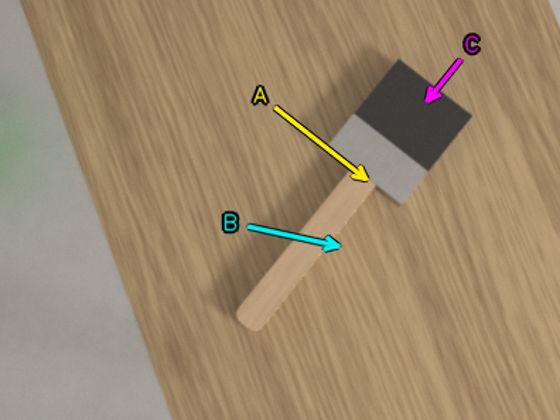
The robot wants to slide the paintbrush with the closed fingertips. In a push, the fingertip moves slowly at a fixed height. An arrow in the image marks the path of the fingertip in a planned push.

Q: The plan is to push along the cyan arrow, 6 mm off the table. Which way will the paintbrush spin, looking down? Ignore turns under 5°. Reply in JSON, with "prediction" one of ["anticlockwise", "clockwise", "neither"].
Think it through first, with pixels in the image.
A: The push goes from (249, 226) to (337, 245).
In the image, it goes mostly right.
The center of mass is at (364, 176).
The push's line passes below the center of mass.
Pushing right, below the center of mass, turns it counterclockwise.
Answer: {"prediction": "anticlockwise"}
